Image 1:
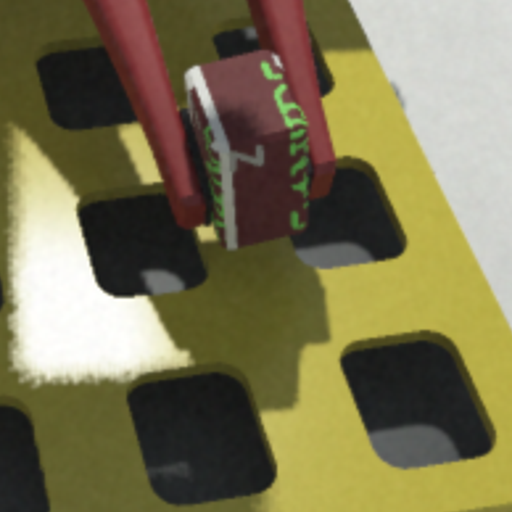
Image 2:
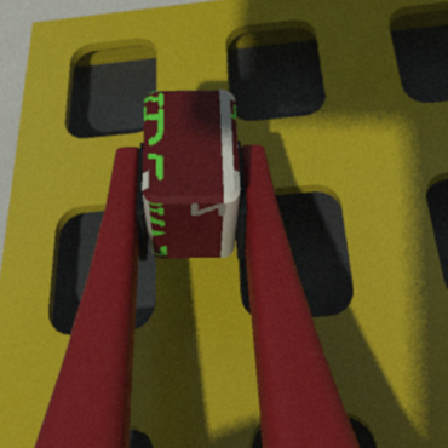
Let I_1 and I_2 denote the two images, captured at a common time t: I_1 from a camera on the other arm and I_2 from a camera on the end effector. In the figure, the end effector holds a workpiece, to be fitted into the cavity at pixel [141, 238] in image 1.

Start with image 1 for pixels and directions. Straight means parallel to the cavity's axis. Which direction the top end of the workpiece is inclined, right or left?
It is inclined to the left.
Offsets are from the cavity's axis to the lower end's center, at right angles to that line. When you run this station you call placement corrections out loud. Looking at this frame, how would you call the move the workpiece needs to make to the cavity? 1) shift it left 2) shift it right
1
